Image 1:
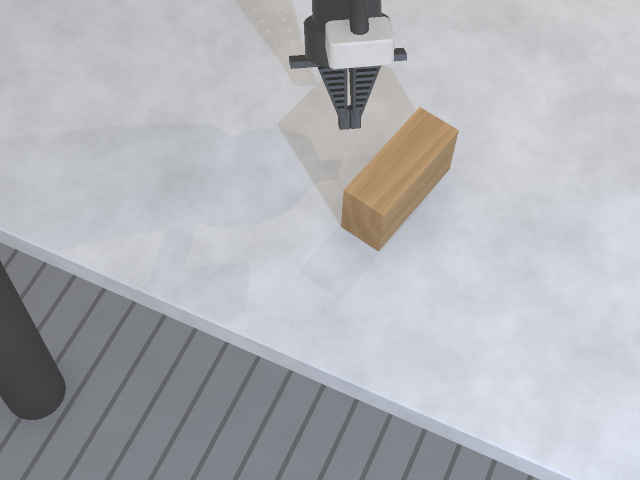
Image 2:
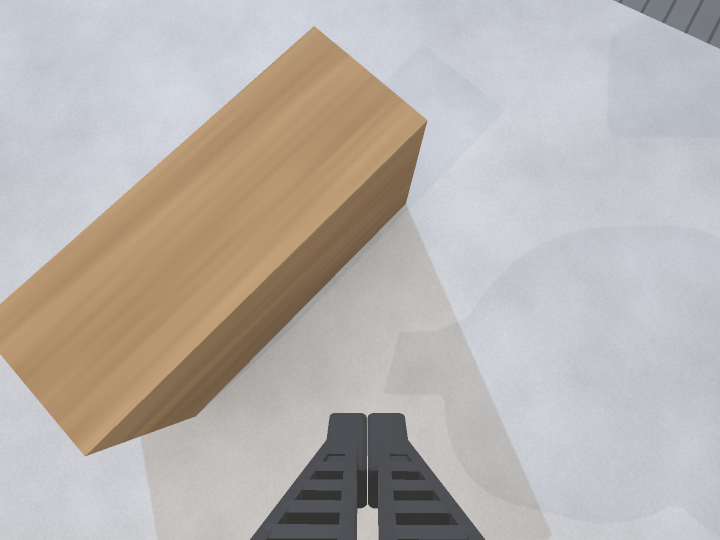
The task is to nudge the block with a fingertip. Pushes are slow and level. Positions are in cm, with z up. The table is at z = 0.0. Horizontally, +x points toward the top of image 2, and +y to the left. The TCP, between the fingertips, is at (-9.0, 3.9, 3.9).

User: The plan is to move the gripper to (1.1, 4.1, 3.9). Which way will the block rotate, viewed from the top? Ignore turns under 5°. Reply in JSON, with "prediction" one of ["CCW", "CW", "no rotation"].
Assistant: {"prediction": "CCW"}

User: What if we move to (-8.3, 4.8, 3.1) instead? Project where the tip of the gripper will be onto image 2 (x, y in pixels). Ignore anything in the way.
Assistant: (334, 400)

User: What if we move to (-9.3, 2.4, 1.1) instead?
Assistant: (416, 425)

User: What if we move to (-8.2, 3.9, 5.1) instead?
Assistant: (367, 403)

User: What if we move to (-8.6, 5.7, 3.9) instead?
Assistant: (297, 414)
